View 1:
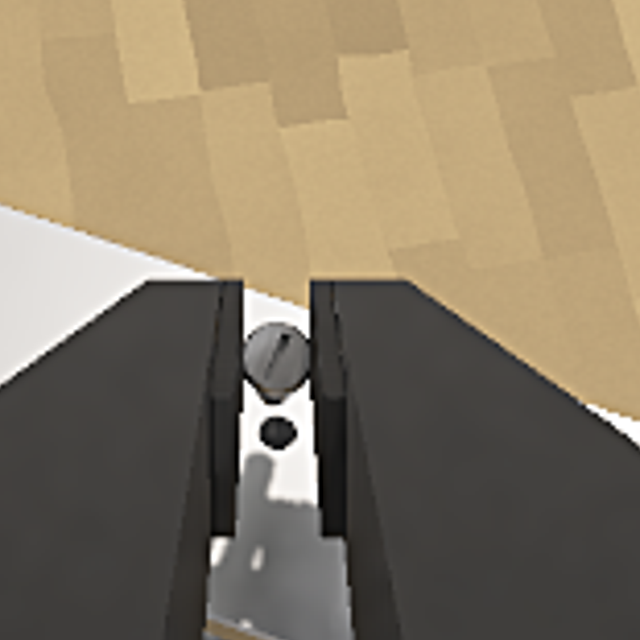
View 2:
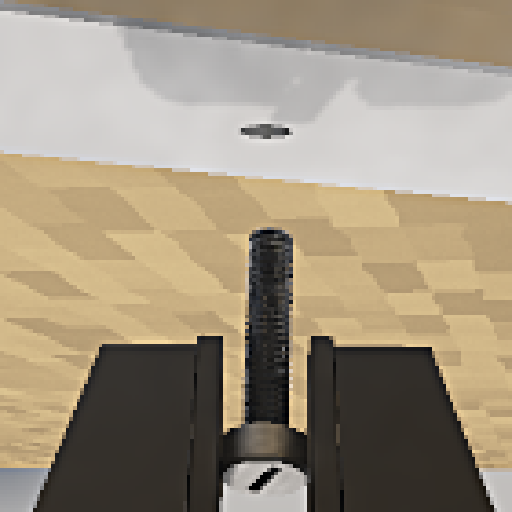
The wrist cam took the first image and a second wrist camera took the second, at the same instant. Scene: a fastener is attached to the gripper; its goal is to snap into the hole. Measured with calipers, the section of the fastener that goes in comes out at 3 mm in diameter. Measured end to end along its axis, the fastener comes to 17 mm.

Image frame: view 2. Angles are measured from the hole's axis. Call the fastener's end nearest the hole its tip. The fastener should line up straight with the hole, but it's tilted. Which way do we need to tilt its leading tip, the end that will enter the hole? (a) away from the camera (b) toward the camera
b
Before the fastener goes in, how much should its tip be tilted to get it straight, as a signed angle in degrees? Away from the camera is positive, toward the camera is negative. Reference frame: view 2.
-21°
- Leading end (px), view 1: (273, 389)
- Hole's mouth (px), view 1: (277, 432)
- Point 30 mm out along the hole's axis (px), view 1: (278, 244)
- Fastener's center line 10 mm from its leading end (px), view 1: (275, 371)
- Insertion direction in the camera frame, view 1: [0.00, 0.54, 0.84]
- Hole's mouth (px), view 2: (265, 131)
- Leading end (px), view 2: (270, 238)
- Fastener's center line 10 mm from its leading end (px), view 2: (267, 372)
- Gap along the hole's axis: 7 mm
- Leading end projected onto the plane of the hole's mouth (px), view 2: (271, 132)
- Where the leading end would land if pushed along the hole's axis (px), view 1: (273, 430)
